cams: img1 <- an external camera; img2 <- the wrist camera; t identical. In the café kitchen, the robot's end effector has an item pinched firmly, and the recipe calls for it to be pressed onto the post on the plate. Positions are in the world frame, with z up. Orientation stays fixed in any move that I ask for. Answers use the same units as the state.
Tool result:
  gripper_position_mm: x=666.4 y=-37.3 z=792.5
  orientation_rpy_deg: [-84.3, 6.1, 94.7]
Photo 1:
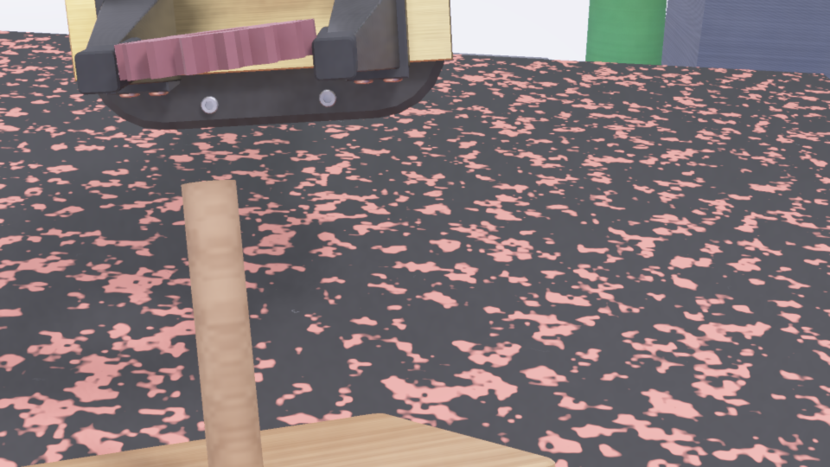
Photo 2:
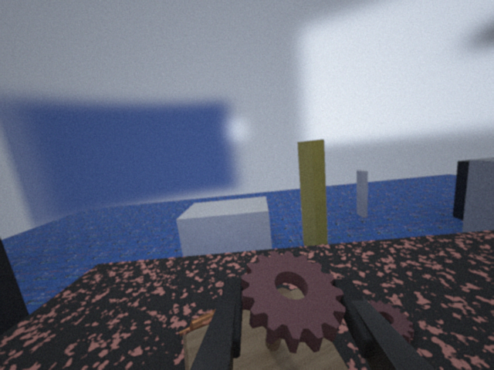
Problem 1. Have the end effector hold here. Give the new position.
x=666.4 y=-37.3 z=792.5
